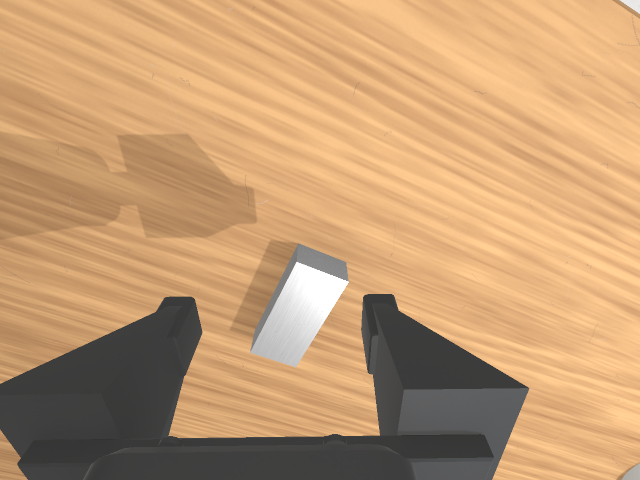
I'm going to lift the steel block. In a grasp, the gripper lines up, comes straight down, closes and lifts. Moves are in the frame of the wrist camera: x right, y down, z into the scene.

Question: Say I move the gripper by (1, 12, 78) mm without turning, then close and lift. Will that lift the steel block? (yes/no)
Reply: yes

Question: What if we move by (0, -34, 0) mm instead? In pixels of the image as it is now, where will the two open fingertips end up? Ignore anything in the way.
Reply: (199, 221) and (361, 219)

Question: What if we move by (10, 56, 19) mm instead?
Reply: (238, 442) and (379, 441)

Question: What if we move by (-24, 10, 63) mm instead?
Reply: (193, 309) and (302, 308)

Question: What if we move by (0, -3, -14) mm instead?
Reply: (184, 316) and (366, 314)

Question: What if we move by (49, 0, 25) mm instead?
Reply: (333, 303) and (468, 301)

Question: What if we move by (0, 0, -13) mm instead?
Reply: (184, 324) and (366, 322)

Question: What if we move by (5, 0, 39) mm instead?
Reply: (238, 297) and (362, 296)

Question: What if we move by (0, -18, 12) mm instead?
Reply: (209, 263) and (358, 261)
